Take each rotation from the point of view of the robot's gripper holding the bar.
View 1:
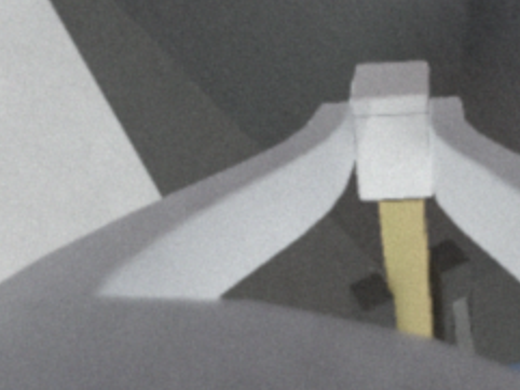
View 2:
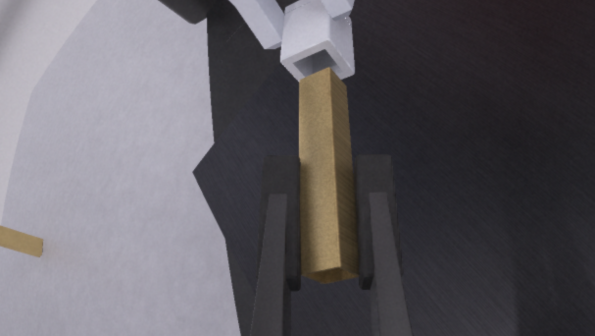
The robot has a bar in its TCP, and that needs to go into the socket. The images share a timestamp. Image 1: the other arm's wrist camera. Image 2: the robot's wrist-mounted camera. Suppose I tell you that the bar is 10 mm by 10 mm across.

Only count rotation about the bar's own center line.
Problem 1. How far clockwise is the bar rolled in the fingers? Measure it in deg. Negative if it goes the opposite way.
-30
